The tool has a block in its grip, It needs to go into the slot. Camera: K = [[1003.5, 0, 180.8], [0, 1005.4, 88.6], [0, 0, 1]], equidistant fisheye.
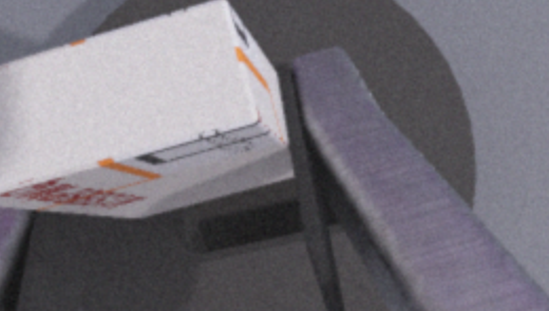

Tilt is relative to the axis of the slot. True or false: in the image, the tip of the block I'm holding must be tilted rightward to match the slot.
True

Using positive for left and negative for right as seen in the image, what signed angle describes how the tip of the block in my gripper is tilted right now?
2°

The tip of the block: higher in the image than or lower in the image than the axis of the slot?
Higher

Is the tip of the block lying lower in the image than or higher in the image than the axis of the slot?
Higher

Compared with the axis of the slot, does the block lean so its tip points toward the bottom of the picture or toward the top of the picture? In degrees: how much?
2° up

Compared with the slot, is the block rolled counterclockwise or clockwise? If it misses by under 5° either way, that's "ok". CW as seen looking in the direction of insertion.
ok

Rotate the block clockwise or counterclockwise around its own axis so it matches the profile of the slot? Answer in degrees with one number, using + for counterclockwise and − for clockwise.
-3

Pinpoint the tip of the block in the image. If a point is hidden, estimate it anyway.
(215, 159)

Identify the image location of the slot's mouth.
(271, 182)

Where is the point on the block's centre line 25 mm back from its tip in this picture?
(186, 147)

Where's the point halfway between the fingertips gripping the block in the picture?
(181, 130)

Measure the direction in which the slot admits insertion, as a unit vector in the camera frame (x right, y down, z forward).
[0.23, 0.19, 0.96]

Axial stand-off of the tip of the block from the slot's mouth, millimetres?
Can't tell exactly when looking along the axis: probably 5 to 25 mm. A side view would help.

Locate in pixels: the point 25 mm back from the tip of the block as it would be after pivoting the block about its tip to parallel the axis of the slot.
(181, 139)

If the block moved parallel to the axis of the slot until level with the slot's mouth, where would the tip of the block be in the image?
(229, 168)
